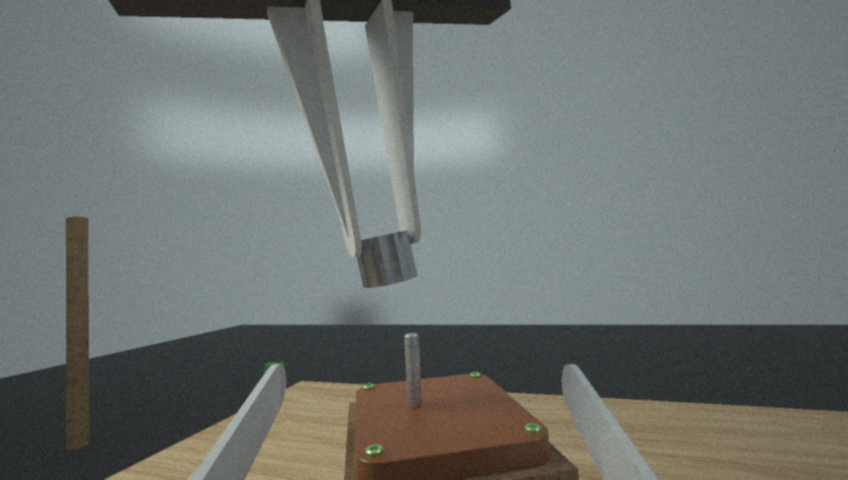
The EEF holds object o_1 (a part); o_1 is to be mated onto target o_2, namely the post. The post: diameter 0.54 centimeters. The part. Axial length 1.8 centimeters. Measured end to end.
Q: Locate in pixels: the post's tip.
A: (411, 334)

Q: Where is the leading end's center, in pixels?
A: (391, 281)

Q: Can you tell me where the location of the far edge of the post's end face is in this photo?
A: (411, 333)

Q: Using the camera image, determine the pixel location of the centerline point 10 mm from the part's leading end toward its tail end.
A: (385, 256)

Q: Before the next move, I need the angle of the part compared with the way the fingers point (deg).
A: 9

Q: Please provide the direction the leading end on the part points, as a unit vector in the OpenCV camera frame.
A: [0.22, 0.98, 0.02]

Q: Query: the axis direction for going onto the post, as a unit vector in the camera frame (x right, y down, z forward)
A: [0.06, 1.00, -0.06]

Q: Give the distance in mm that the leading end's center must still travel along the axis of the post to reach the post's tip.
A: 20.1 mm

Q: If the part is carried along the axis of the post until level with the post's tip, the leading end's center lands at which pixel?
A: (393, 333)

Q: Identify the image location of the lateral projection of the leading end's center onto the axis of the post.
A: (408, 280)

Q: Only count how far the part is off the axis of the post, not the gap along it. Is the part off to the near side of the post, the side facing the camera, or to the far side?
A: far

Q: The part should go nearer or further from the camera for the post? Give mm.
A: Nearer, 4.0 mm.

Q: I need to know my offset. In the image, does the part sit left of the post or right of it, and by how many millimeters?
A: Left of it, 6.7 mm

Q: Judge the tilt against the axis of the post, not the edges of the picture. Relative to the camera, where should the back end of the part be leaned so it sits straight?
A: Away from the camera

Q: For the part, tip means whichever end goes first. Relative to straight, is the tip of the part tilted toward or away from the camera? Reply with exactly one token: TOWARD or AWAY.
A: AWAY
